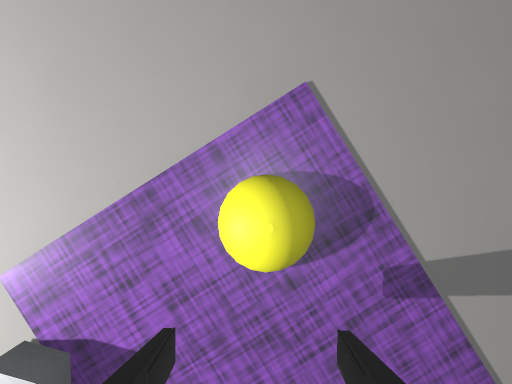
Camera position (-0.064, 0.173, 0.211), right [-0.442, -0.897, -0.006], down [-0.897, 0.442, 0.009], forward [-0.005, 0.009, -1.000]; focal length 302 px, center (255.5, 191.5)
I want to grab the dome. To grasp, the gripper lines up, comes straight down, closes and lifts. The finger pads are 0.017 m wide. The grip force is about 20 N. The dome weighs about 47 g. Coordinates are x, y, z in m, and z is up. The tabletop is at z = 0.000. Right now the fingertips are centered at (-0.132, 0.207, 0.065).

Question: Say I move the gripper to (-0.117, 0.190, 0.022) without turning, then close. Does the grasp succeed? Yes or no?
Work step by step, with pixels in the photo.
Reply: Open fingertips: (208, 275) and (333, 276)
Their height above the table: 0.022 m
Way in: clear.
The fingers overlap it by 0.002 m from their tips.
They only catch its edge, so the first finger pushes it aside.
Answer: No
